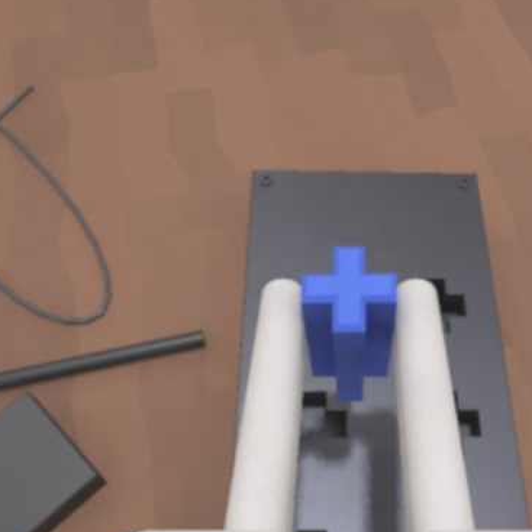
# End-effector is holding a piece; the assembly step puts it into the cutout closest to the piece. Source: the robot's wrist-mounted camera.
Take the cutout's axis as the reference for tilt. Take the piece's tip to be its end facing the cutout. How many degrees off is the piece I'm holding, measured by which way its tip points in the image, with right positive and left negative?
3°
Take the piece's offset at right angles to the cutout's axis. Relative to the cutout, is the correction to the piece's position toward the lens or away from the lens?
Toward the lens
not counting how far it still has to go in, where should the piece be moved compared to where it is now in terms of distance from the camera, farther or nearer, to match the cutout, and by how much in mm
nearer, 2 mm
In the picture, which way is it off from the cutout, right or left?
right
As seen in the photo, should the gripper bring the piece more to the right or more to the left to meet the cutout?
It should bring it more to the left.
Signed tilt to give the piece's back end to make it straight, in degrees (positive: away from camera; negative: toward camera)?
+2°
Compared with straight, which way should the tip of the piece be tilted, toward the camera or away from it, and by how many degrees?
Toward the camera, 2°
